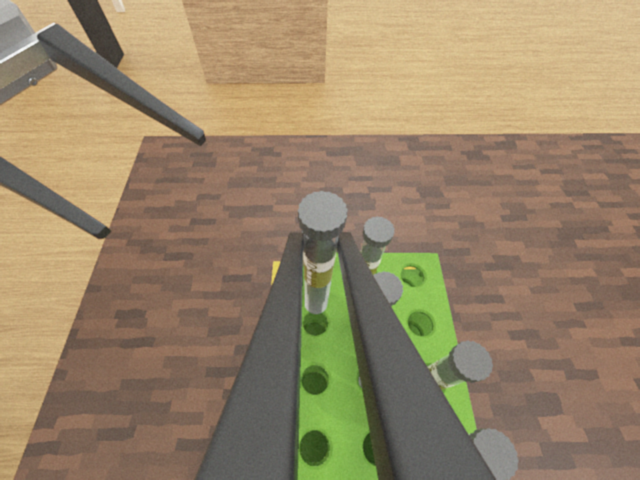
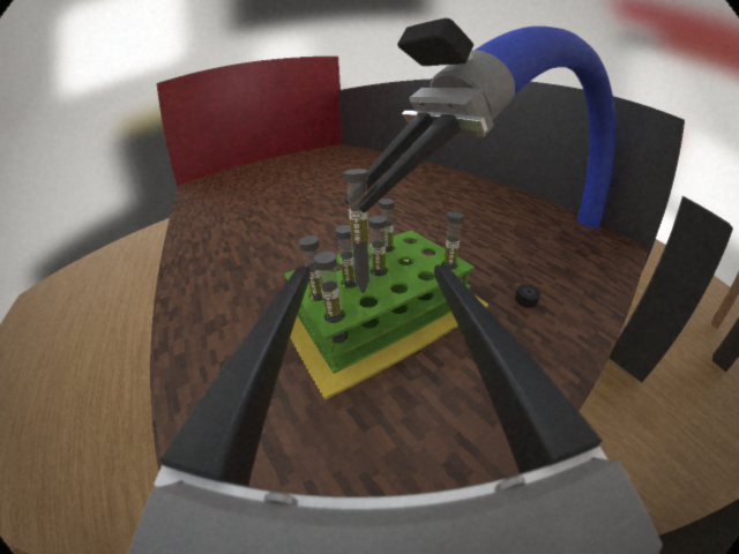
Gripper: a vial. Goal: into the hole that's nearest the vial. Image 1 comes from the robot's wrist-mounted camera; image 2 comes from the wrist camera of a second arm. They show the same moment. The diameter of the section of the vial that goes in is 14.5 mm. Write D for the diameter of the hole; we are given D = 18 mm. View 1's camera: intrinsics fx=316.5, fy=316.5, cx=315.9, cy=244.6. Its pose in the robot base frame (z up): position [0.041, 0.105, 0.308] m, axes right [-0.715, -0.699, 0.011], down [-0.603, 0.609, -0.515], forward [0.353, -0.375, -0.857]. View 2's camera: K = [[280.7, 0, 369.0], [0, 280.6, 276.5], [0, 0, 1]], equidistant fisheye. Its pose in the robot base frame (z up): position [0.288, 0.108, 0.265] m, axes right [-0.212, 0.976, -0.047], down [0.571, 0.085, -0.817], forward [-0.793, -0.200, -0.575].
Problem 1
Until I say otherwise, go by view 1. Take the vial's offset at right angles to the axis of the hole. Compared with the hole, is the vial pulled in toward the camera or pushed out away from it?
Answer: Pushed out
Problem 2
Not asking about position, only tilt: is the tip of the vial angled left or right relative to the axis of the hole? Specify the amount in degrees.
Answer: left, 1°
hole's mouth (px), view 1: [315, 322]
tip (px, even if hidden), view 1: [315, 309]
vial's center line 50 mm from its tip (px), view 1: [317, 279]
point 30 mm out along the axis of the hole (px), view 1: [315, 307]
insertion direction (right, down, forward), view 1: [-0.01, 0.52, 0.86]
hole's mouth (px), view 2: [368, 300]
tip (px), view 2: [363, 292]
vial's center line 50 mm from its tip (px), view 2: [360, 244]
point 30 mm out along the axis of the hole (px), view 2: [366, 275]
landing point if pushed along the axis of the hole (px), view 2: [364, 302]
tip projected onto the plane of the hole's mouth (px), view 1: [315, 315]
